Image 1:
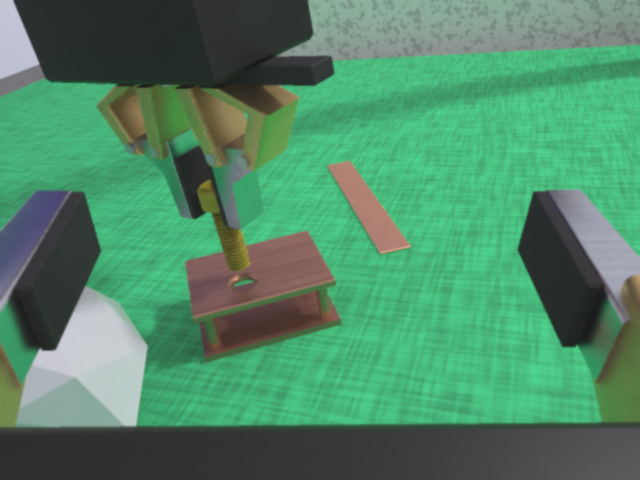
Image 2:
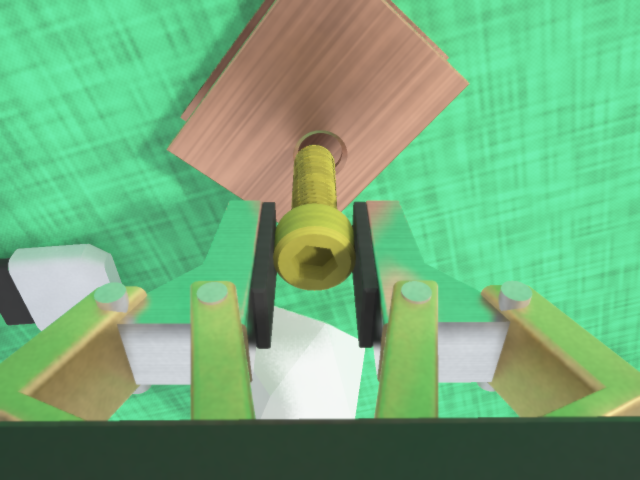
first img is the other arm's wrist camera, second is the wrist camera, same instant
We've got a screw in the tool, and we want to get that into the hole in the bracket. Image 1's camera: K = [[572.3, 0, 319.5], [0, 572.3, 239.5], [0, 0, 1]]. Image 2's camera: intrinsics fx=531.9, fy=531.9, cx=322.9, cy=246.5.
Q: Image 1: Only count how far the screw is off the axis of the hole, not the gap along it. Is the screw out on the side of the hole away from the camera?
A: Yes

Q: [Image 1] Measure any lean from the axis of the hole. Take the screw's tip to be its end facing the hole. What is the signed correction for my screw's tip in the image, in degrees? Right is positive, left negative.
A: -2.5°
